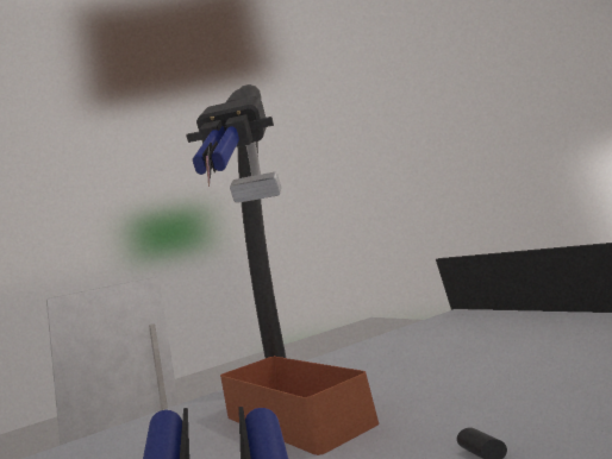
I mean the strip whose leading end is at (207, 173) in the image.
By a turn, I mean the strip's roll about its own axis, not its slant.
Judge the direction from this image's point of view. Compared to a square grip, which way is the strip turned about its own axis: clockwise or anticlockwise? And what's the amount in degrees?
12 degrees clockwise
